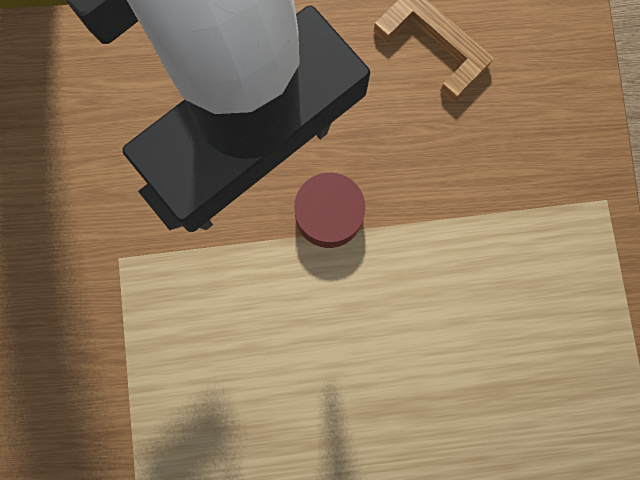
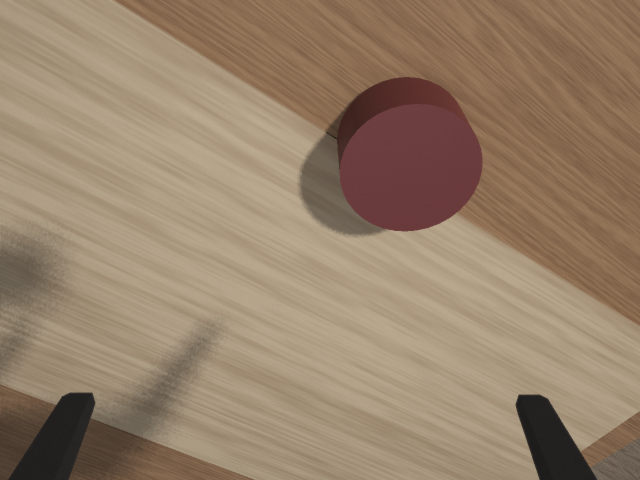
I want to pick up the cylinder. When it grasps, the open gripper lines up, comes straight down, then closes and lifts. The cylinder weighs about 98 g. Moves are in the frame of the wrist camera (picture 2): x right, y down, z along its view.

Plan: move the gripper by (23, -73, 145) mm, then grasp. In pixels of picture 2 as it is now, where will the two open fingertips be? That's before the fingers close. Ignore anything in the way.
(261, 159) and (463, 161)

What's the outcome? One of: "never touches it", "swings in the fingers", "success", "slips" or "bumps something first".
bumps something first
